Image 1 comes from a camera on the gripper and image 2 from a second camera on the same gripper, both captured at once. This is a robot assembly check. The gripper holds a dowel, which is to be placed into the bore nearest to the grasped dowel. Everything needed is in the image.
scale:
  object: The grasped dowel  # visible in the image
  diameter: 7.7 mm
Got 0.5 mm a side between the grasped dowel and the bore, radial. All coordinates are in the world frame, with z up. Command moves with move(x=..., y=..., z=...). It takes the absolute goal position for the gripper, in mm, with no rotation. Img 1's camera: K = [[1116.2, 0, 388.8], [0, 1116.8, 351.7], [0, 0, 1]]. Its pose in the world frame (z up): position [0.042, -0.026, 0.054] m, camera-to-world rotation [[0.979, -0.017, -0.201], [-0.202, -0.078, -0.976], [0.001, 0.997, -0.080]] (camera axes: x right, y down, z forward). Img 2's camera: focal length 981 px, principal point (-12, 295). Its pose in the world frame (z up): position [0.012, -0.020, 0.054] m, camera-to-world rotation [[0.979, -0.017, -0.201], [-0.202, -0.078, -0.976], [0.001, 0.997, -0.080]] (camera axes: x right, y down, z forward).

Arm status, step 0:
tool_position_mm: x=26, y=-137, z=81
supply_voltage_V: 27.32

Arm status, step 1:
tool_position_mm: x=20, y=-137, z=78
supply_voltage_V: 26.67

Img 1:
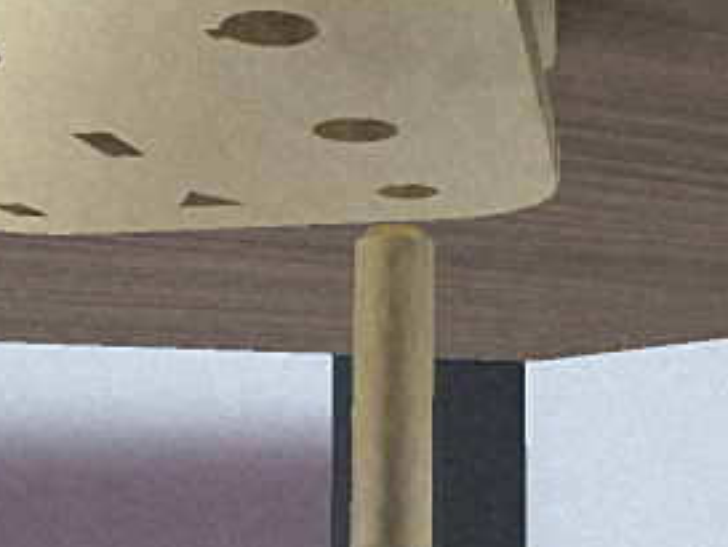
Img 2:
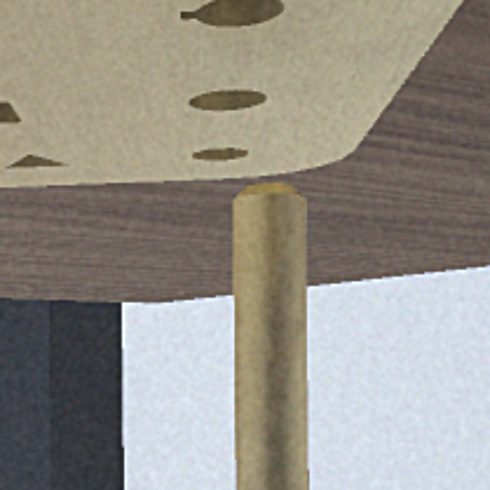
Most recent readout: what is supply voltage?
26.67 V
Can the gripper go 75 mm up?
move(x=20, y=-137, z=153)
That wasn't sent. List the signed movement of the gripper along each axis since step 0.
x=-6, y=0, z=-3
